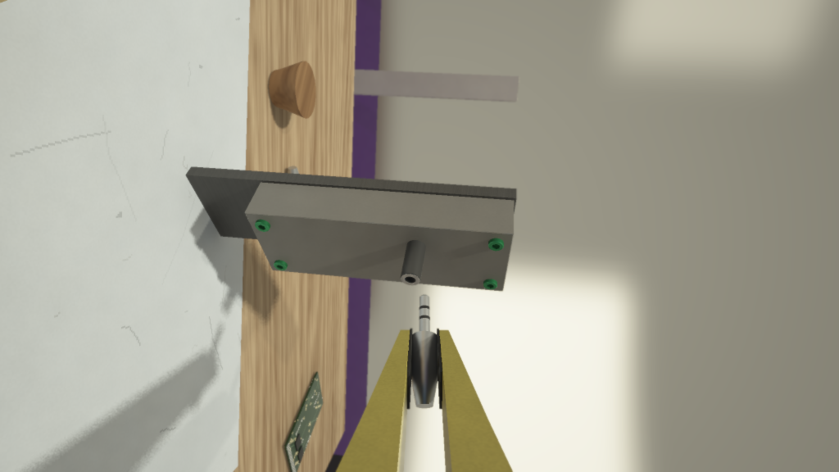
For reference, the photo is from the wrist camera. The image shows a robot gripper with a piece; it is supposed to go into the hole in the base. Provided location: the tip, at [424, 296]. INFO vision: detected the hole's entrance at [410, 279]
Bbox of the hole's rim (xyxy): [404, 276, 415, 282]
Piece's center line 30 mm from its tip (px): [424, 386]
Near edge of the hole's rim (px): [410, 276]
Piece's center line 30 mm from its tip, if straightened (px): [411, 382]
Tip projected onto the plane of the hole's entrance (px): [426, 281]
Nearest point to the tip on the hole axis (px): [407, 294]
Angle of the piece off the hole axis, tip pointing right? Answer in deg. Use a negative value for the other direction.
-8
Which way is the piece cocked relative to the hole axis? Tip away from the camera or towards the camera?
Towards
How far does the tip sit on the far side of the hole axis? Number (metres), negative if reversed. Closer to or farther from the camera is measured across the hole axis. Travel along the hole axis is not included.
-0.001
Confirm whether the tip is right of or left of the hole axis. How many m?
Right, 0.006 m
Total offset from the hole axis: 0.006 m
